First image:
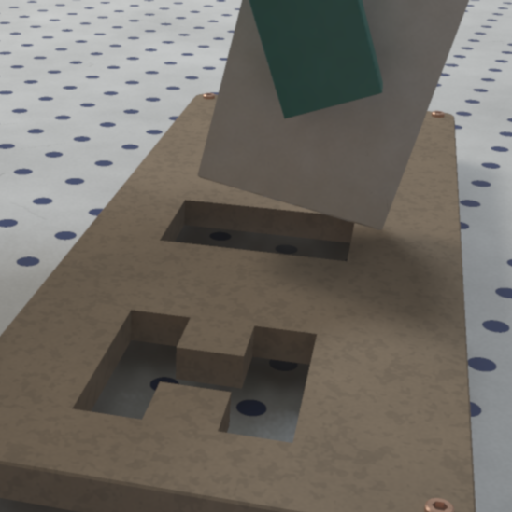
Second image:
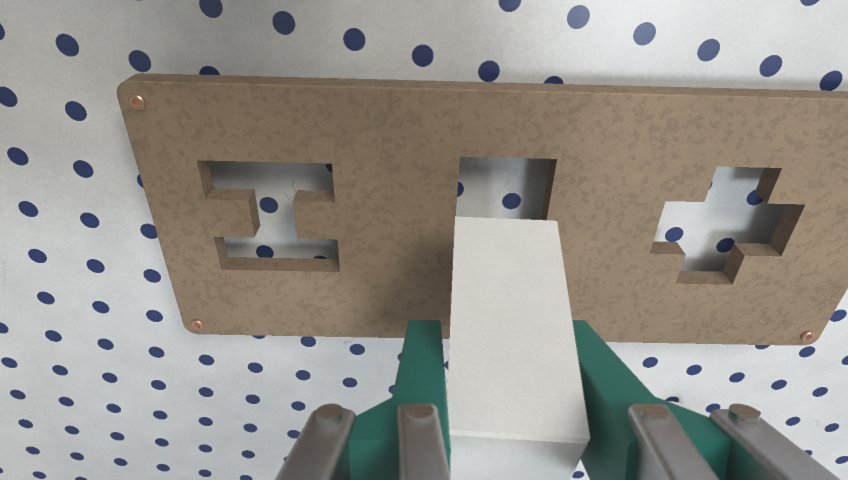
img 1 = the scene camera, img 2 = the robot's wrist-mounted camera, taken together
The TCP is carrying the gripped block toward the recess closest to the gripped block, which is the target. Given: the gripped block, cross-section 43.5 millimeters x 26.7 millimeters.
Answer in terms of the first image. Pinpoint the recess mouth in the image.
(260, 228)
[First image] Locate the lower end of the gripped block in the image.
(294, 181)
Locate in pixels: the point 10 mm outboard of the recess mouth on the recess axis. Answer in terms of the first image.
(262, 190)
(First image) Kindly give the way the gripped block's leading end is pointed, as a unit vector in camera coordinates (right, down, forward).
[-0.20, 0.82, 0.53]
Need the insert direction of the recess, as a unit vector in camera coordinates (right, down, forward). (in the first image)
[-0.01, 0.90, 0.44]
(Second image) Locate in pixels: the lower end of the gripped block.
(498, 271)
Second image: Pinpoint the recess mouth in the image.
(500, 224)
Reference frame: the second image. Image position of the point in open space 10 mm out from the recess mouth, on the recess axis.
(504, 242)
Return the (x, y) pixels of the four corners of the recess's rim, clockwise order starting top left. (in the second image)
(459, 156), (557, 158), (535, 283), (451, 281)
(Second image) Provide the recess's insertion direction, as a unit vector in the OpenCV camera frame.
[0.00, -0.54, 0.84]
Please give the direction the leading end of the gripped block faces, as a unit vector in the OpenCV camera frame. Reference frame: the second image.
[0.07, -0.71, 0.70]
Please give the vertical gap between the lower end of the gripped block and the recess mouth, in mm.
13.8
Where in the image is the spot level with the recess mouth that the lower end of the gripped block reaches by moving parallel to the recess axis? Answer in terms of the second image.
(493, 245)
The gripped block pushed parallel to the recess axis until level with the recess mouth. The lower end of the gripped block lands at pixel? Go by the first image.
(290, 234)
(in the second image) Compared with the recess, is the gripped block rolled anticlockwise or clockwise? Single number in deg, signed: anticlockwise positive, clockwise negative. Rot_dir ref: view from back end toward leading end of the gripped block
+1
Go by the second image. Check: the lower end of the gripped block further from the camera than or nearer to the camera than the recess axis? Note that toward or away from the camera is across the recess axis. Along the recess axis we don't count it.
Further
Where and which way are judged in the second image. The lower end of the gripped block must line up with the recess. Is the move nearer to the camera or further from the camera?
Nearer
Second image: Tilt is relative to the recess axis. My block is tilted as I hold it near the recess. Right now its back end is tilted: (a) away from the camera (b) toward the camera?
a
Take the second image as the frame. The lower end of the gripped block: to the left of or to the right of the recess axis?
Left
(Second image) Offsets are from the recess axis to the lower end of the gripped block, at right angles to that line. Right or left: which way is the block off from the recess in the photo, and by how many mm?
Left, 3.6 mm
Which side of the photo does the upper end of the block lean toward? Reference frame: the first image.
The right.
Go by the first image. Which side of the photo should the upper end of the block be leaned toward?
The left.
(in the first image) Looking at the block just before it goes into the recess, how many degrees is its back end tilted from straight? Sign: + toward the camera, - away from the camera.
+5°
